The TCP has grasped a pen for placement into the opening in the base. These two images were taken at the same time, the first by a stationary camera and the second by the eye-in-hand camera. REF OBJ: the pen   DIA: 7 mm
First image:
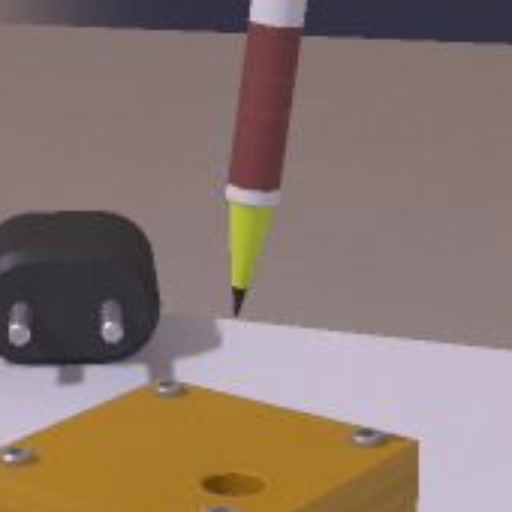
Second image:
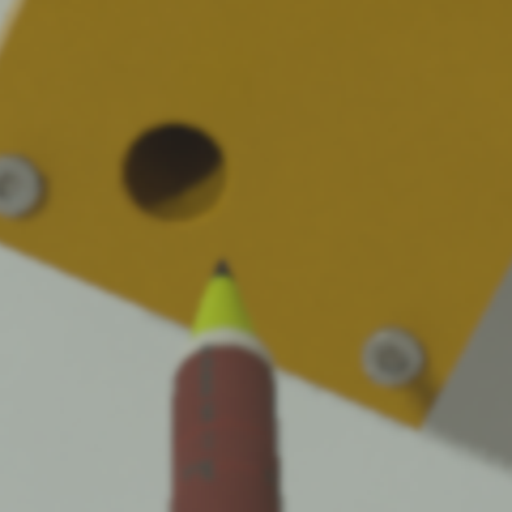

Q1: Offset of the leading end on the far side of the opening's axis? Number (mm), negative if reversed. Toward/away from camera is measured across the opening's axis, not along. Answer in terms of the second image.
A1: -0.4
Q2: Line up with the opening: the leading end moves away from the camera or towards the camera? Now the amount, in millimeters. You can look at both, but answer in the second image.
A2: away, 0.4 mm
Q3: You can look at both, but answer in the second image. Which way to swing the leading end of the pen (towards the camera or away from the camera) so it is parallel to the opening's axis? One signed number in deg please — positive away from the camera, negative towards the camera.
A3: +8
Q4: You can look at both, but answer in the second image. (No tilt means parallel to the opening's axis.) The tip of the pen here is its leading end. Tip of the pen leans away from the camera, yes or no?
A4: No
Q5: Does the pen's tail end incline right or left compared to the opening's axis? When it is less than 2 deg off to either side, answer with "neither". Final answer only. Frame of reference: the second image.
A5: neither
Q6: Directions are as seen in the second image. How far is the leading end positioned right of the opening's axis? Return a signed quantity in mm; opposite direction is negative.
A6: +3.7
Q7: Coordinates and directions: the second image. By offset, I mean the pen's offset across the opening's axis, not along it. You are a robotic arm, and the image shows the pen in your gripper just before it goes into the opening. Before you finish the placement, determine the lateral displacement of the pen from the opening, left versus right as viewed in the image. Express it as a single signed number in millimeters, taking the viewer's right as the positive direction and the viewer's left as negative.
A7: +3.7 mm
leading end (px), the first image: [236, 314]
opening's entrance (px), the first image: [234, 482]
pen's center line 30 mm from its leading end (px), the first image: [265, 99]
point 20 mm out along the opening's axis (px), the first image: [233, 343]
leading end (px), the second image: [222, 263]
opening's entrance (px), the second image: [175, 174]
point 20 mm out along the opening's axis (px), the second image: [171, 254]
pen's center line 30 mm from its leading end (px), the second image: [225, 481]
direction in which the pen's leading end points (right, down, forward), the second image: [-0.02, -0.48, 0.88]
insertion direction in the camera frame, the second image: [-0.02, -0.35, 0.94]
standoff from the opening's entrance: 22.8 mm
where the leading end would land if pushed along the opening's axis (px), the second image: [221, 171]
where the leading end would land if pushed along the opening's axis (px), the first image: [236, 472]
